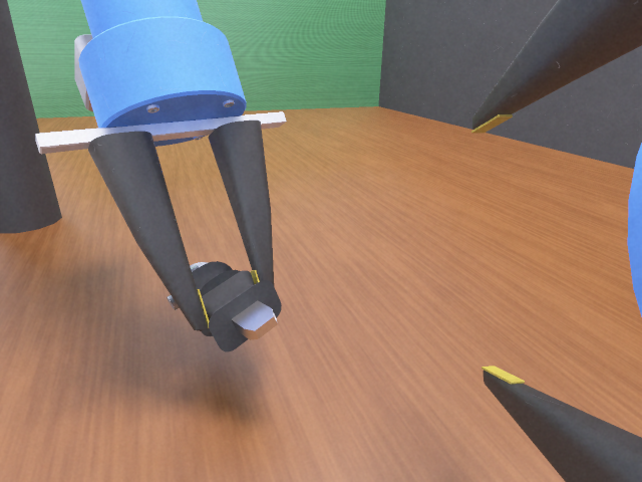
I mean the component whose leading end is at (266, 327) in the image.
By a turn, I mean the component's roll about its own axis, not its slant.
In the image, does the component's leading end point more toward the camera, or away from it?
Toward
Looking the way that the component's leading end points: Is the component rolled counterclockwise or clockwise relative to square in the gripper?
Clockwise
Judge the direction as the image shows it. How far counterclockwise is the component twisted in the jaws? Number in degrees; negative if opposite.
16
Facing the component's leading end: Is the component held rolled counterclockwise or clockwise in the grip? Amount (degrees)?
Counterclockwise, 16°
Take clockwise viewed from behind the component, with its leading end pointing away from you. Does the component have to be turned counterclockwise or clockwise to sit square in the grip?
Counterclockwise
